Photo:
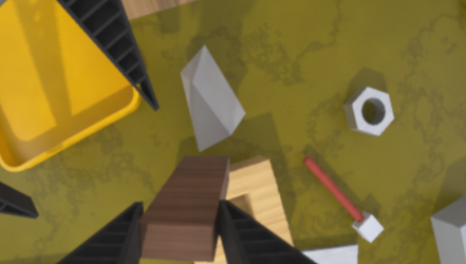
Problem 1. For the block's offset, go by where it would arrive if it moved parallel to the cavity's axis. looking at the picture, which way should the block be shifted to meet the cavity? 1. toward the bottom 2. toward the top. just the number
1
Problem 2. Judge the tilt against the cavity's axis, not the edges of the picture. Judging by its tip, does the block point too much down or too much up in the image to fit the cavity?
up
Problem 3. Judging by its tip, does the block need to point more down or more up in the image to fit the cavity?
down
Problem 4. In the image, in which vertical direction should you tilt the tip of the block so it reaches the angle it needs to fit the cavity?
Down
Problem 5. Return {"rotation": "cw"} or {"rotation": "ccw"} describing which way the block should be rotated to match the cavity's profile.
{"rotation": "ccw"}
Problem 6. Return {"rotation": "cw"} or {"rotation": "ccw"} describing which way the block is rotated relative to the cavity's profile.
{"rotation": "cw"}
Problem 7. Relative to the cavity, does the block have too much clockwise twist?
Yes.
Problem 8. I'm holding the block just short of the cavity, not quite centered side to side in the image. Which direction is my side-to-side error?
Leftward.
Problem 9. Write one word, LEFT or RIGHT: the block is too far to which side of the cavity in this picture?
LEFT
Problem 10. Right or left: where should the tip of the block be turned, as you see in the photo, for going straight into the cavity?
left
